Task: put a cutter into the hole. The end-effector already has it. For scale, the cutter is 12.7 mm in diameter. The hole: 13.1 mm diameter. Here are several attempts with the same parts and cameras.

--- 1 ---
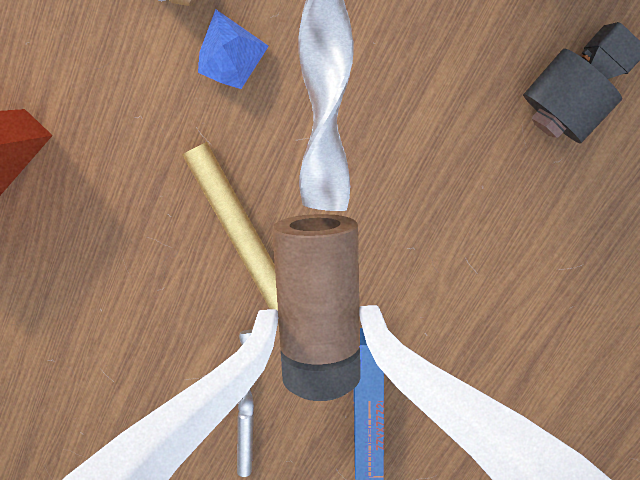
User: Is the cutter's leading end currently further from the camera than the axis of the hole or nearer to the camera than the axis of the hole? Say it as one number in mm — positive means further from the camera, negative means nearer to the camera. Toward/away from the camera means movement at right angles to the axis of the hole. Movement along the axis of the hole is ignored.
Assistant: -1.5

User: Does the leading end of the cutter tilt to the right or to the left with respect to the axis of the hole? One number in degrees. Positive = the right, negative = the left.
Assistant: -2

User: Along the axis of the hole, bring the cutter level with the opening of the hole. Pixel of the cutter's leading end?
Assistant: x=325, y=225

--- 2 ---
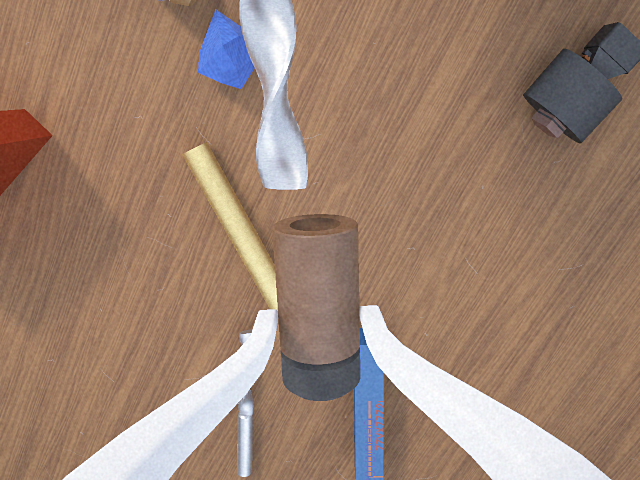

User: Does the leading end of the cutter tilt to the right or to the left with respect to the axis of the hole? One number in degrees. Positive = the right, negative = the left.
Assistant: 2

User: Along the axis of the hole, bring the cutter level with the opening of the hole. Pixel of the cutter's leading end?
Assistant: x=287, y=225

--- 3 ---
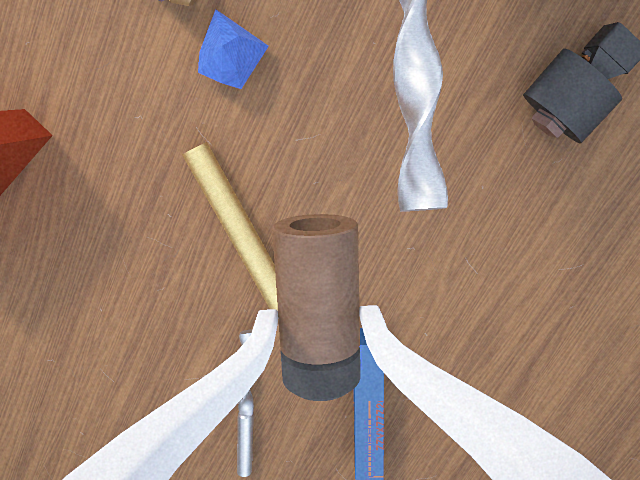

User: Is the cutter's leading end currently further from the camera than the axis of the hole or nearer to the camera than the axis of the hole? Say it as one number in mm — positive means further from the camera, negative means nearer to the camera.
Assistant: 4.3

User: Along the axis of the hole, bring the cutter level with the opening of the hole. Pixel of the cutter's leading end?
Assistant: x=422, y=218

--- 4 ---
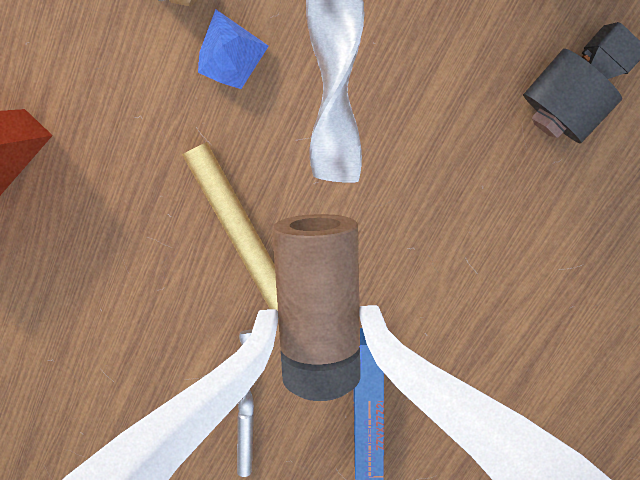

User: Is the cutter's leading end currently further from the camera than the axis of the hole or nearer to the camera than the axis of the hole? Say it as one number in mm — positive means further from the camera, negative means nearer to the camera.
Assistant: -2.0

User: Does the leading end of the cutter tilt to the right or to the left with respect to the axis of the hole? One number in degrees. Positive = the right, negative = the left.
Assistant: -1

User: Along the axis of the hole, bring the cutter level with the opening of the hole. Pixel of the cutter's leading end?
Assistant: x=336, y=225

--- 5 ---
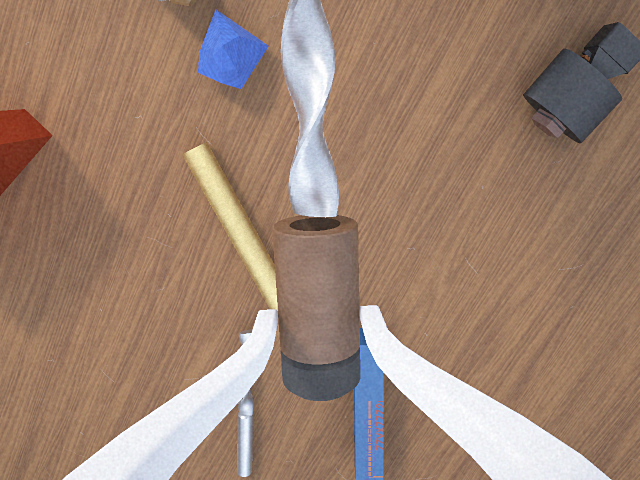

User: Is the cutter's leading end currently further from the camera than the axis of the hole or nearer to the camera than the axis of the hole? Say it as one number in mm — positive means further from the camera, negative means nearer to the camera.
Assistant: 0.0

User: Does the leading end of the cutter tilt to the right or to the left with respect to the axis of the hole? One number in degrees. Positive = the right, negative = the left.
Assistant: 0

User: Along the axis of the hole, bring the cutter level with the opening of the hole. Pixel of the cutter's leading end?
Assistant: x=315, y=224
